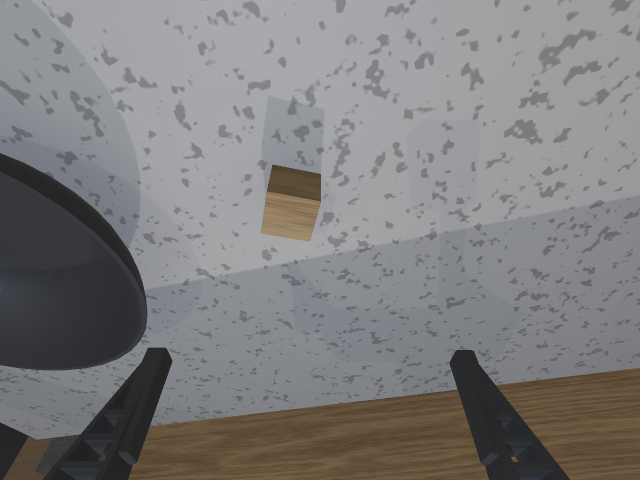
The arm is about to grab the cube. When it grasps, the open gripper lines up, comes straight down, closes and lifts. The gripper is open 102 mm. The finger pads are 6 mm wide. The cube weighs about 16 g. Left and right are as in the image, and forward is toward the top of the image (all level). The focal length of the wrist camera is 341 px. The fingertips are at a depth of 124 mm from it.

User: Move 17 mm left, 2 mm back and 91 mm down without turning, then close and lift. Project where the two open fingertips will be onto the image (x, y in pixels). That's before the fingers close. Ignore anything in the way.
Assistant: [194, 211] and [374, 214]

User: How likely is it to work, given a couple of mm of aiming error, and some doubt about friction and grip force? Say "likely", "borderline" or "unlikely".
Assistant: borderline

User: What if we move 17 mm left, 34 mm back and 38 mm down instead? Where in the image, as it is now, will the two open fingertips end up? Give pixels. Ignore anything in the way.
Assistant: [180, 323] and [380, 325]

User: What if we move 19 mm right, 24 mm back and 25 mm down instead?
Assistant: [243, 333] and [463, 335]
